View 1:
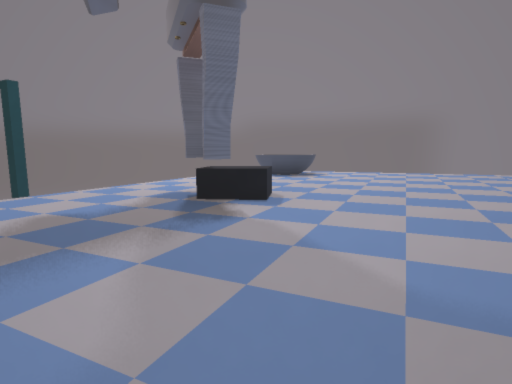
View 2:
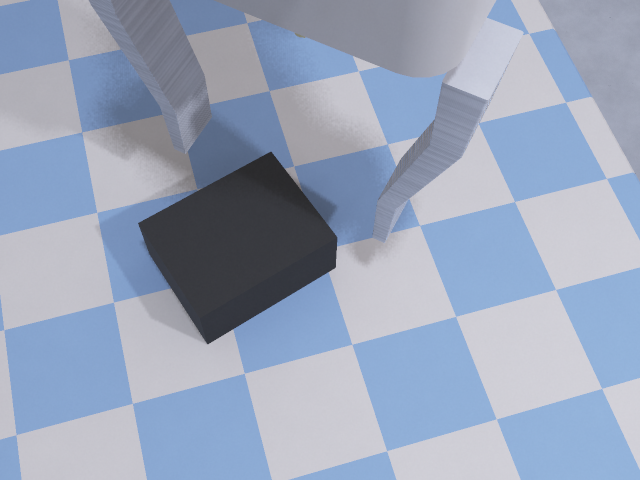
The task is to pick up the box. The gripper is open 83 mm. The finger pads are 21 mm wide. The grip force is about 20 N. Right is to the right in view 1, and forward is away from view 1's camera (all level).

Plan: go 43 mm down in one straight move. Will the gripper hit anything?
Yes
